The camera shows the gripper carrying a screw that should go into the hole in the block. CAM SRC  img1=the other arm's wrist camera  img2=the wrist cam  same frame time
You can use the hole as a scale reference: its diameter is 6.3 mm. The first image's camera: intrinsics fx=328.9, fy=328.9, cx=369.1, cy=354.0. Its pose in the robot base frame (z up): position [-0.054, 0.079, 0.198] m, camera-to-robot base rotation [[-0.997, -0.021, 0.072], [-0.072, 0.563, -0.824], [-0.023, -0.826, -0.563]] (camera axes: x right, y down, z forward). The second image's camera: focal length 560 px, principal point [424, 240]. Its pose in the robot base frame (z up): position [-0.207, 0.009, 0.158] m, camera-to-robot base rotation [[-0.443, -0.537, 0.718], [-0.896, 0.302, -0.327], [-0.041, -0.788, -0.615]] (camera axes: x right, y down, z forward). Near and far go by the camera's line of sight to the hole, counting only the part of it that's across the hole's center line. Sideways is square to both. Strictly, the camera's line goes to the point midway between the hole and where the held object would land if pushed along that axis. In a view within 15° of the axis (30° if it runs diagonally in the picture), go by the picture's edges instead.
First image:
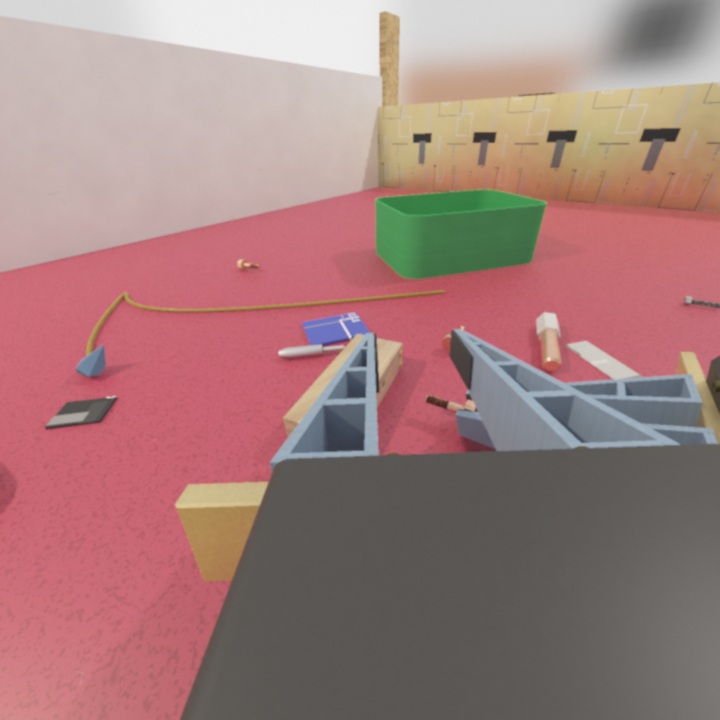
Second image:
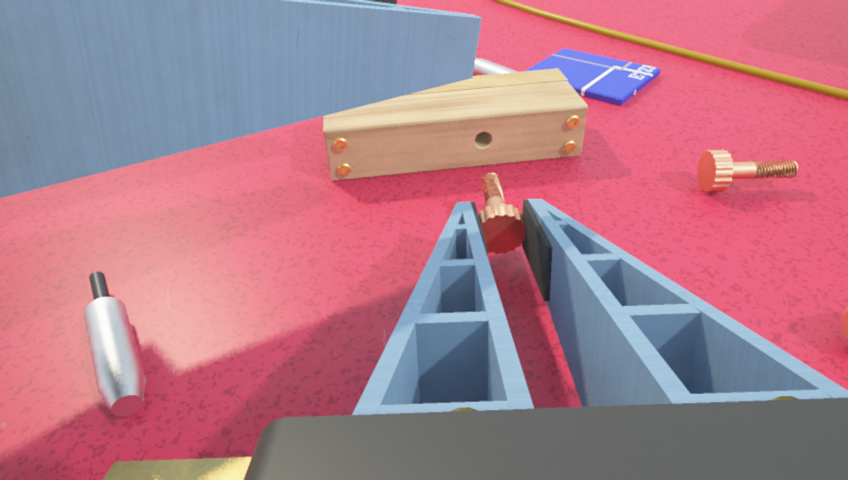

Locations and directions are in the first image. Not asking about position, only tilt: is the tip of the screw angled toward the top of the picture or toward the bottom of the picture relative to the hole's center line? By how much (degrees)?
5° up
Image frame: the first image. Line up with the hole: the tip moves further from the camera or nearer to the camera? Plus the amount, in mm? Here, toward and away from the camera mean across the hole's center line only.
4 mm further
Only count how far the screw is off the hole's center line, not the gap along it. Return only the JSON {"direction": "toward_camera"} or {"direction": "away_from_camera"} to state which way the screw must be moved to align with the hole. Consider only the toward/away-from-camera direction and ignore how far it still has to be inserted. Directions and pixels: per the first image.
{"direction": "away_from_camera"}
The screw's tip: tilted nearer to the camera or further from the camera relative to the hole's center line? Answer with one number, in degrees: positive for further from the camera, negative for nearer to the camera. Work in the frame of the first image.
+5
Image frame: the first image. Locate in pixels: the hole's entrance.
[383, 384]
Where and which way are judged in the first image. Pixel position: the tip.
[426, 398]
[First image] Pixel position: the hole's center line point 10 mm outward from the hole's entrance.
[397, 388]
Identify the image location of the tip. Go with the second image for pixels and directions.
[490, 180]
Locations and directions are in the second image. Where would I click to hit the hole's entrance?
[483, 140]
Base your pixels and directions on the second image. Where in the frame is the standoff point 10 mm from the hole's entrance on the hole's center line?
[489, 153]
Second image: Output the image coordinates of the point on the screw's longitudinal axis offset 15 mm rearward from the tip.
[495, 206]
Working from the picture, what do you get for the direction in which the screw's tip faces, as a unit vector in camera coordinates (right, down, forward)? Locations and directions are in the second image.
[-0.01, -0.62, 0.79]
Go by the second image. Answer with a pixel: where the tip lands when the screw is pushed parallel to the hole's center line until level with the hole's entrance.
[472, 137]
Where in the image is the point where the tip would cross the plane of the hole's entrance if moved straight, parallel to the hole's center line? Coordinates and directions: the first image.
[381, 386]
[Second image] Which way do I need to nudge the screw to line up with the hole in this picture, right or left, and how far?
Right, 3 mm
